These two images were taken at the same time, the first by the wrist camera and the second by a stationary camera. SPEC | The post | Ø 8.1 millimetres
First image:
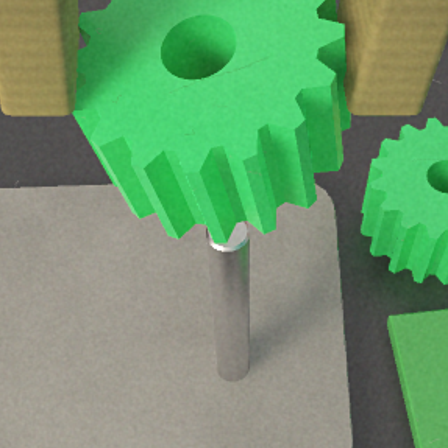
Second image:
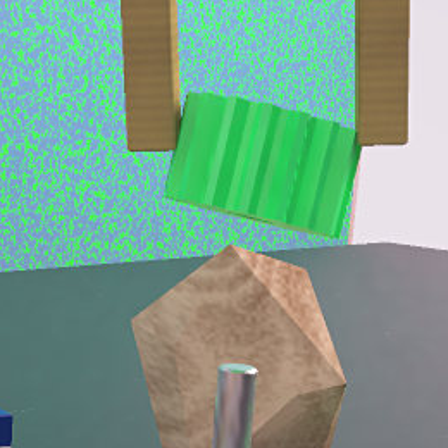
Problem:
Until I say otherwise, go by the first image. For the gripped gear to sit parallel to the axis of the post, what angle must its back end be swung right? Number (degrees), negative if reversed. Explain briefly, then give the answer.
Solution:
Leading end at (224, 132)
20 mm back along its center line: (199, 49)
If it were straight, that would be at (221, 33)
The difference has a component of 22.7 px left
At about 7.74 px/mm, that's 22.7 / 7.74 = 2.9 mm
Its back end leans asin(2.9 / 20) = 8° that way, so its leading end points right
Answer: 8
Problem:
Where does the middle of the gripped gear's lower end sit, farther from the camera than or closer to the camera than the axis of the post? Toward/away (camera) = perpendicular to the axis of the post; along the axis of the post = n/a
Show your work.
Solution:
The first image: leading end at (224, 132), post at (227, 231)
The second image: leading end at (251, 217), post at (238, 366)
Let g be the gap along the axis, d the offset away from the first image's camera, and s the offset to the right in the first image
s ≈ 0.1 mm
In the first image it looks 14.7 mm out along the axis: 0.55 g + 0.84 d = 14.7
In the second image it looks 30.1 mm out along the axis: 0.98 g - 0.18 d + 0.01 s = 30.1
Solving: g = 30.3 mm, d = -2.3 mm
Answer: closer
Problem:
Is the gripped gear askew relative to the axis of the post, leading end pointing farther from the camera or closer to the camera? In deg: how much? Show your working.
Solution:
Leading end at (224, 132)
20 mm back along its center line: (199, 49)
If it were straight, that would be at (221, 33)
The difference has a component of 13.3 px closer to the camera
At about 5.7 px/mm, that's 13.3 / 5.7 = 2.3 mm
Its back end leans asin(2.3 / 20) = 7° that way, so its leading end points farther from the camera
Answer: farther, 7 degrees
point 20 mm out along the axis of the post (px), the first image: (225, 162)
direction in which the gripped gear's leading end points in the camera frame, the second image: [-0.23, 0.96, 0.15]
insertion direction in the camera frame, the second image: [-0.08, 0.96, 0.26]
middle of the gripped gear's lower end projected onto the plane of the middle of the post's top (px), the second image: (238, 365)
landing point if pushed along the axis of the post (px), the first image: (228, 241)
